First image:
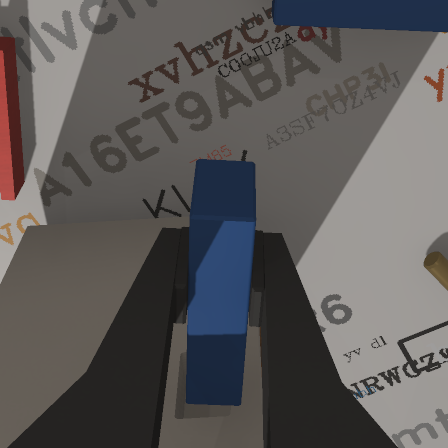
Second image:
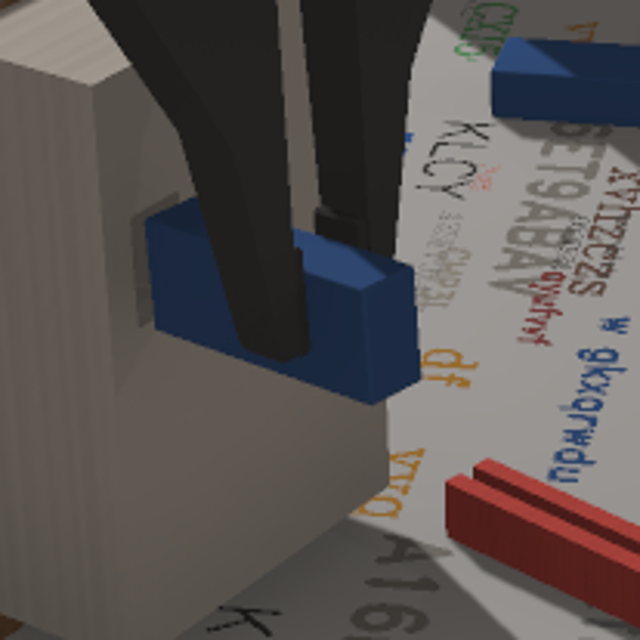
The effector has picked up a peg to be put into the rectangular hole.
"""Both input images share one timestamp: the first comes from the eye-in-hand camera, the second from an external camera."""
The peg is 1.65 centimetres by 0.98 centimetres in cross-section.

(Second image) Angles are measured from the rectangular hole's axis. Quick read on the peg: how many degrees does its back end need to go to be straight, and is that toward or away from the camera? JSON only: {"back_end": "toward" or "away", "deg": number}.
{"back_end": "away", "deg": 8}
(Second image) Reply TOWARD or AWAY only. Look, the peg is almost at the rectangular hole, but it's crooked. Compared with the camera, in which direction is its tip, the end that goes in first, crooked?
AWAY
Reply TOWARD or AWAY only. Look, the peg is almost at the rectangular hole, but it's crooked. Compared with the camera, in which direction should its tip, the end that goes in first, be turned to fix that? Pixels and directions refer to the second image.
TOWARD
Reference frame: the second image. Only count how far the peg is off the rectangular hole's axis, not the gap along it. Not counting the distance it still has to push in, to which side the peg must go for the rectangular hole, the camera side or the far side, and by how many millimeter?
To the far side, 3.2 mm.
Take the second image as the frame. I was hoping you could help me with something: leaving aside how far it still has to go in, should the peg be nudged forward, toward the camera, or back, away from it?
back
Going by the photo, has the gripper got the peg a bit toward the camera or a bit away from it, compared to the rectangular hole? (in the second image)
A bit toward the camera, 3.2 mm.
